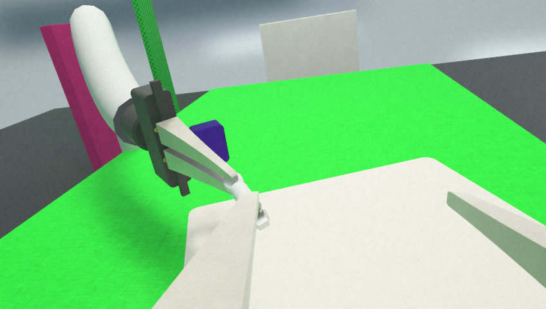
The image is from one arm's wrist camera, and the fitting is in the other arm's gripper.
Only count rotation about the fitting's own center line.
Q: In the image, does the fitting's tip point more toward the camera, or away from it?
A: Toward
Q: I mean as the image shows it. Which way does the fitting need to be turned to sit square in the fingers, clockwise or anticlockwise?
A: Clockwise
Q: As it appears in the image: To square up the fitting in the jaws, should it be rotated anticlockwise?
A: No
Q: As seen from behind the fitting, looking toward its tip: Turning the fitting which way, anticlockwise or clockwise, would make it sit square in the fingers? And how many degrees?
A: 14° anticlockwise
